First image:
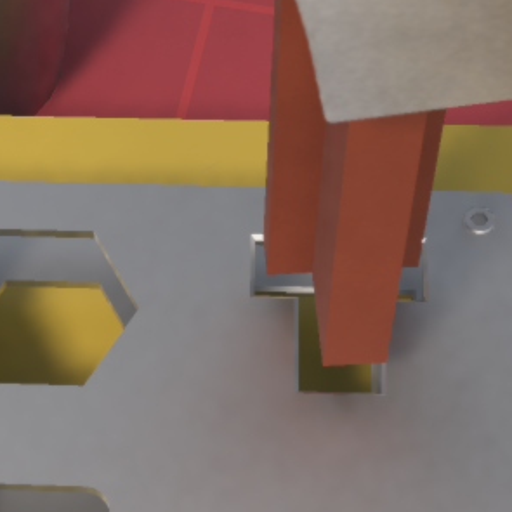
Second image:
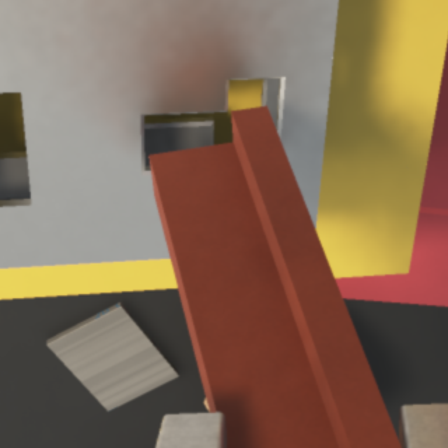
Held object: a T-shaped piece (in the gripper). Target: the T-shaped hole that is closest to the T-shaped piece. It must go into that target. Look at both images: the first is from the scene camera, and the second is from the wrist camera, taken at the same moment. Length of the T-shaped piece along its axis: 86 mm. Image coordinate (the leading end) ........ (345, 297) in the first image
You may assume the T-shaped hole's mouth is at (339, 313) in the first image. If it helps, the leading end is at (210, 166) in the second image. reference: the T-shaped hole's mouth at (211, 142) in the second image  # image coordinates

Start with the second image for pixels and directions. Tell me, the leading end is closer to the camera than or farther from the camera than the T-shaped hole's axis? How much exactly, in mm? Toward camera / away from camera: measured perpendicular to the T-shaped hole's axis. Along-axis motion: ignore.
Farther, 0.2 mm

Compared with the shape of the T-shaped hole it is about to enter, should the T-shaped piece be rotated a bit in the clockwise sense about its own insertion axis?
Yes

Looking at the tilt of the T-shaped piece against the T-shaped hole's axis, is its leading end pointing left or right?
Left

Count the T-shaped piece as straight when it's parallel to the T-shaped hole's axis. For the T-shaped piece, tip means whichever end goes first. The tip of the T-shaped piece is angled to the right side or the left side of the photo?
It is angled to the left side.

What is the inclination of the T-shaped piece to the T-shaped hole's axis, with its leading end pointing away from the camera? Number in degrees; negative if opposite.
-1
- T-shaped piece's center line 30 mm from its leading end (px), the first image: (360, 173)
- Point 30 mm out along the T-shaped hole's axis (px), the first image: (353, 203)
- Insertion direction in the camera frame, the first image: [0.04, 0.52, 0.85]
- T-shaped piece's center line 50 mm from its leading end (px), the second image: (271, 355)
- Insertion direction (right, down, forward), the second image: [-0.18, -0.71, 0.69]
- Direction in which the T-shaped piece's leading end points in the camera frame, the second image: [-0.22, -0.70, 0.68]
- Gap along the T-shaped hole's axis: 6.8 mm
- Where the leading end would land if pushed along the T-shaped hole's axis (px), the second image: (205, 145)
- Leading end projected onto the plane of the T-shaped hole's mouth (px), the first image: (342, 320)

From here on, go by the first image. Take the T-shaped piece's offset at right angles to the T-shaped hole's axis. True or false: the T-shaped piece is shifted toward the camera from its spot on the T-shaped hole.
True

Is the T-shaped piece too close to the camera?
Yes.
